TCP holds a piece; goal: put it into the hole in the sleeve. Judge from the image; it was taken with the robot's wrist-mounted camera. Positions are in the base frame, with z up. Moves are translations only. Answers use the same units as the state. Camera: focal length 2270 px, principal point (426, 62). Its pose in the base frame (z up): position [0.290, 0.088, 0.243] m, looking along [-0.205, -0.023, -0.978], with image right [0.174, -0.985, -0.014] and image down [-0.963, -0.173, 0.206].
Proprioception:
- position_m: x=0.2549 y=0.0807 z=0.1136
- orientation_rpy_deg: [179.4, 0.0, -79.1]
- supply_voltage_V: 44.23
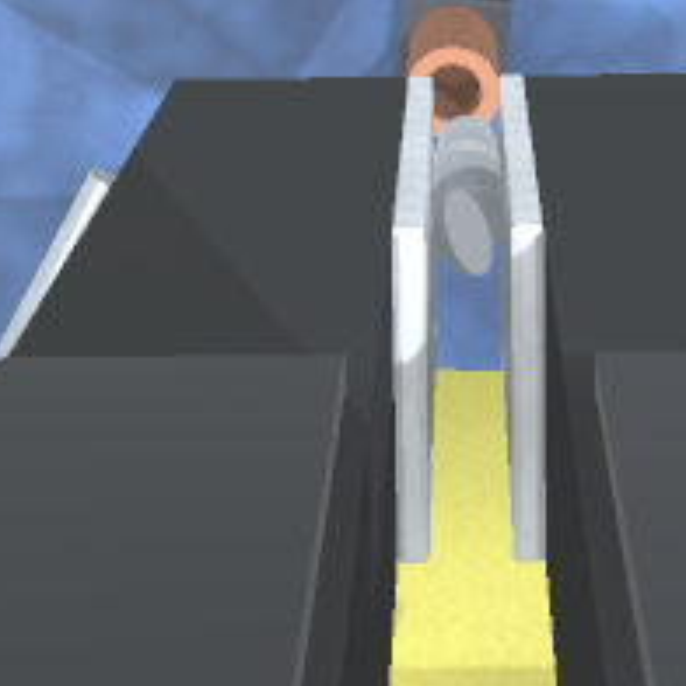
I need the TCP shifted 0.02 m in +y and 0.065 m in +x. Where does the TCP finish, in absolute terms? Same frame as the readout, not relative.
x=0.3199 y=0.1007 z=0.1136
